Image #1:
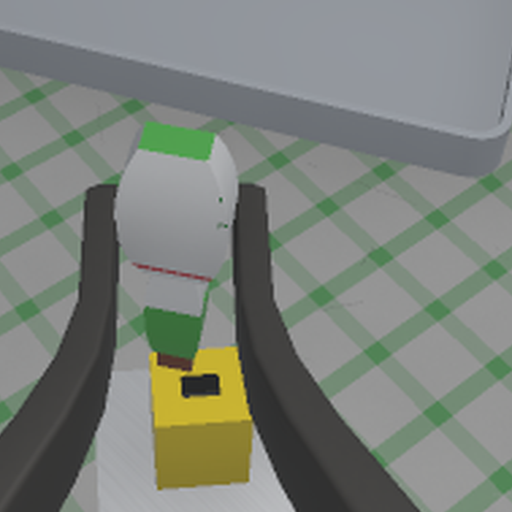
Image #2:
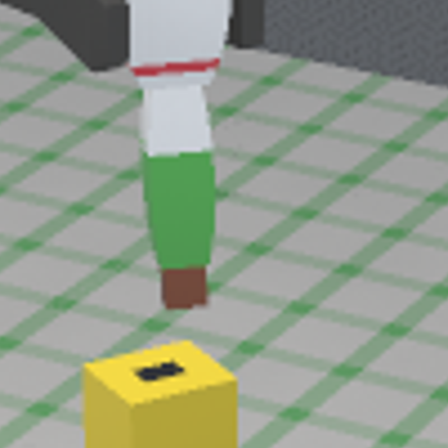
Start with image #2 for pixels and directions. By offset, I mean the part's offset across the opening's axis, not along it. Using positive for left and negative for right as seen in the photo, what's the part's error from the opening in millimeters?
-3.1 mm

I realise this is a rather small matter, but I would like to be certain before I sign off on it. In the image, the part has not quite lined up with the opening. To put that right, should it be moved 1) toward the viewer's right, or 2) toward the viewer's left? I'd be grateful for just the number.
2

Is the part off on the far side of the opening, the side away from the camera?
Yes

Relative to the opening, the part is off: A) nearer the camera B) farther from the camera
B

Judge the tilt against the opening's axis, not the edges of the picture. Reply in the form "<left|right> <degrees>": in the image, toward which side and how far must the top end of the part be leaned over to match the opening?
right 2

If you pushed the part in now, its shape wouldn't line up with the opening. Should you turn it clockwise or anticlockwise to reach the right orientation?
Turn it anticlockwise.

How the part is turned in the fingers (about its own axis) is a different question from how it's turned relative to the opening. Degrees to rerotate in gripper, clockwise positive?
-13°

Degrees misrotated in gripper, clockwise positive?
+13°

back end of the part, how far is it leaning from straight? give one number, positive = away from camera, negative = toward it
+5°

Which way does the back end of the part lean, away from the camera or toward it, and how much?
Away from the camera, 5 degrees.
